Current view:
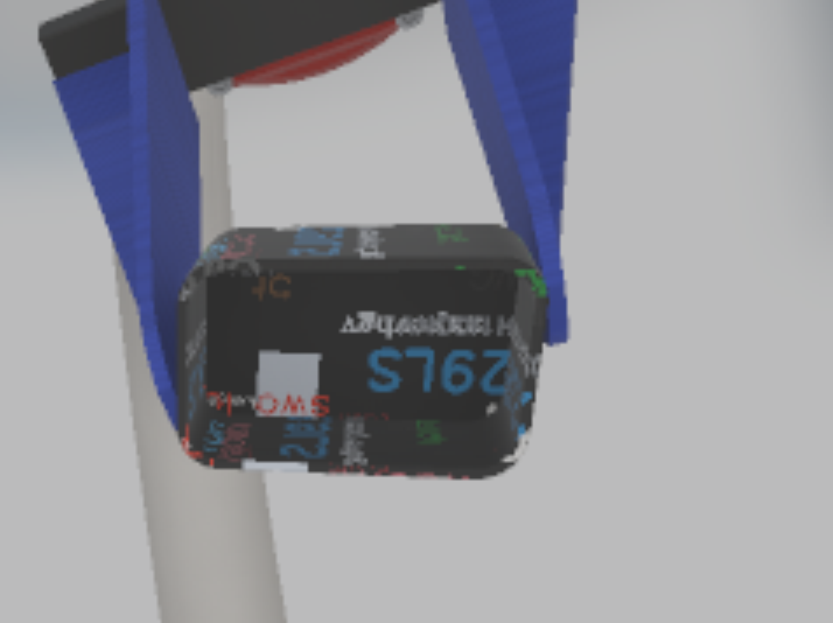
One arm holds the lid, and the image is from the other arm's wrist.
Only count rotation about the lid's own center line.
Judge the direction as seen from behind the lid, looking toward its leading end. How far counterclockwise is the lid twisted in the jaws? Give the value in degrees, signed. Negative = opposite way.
16
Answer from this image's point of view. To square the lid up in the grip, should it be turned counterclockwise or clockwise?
Counterclockwise
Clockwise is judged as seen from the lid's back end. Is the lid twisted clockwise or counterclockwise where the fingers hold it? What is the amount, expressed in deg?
16° counterclockwise
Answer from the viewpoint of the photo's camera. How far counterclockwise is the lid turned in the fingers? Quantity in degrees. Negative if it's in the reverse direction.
-16
